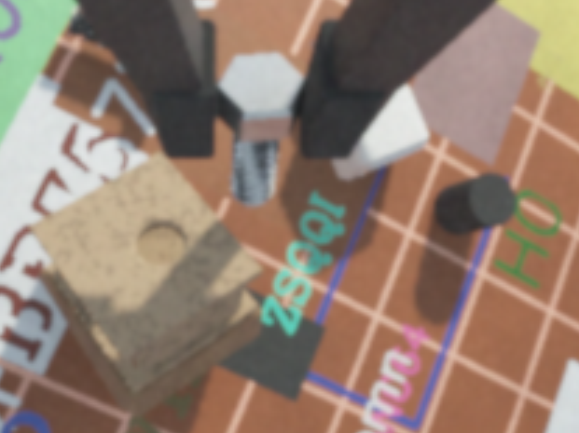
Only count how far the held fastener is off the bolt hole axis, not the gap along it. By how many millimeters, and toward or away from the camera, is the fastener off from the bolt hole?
9.3 mm away from the camera.
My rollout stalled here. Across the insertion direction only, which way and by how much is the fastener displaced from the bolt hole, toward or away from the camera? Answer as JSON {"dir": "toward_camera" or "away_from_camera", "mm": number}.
{"dir": "away_from_camera", "mm": 9.3}
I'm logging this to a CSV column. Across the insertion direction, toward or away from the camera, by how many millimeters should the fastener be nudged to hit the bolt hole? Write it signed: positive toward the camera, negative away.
9.3
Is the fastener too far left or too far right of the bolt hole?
right
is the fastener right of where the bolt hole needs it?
yes
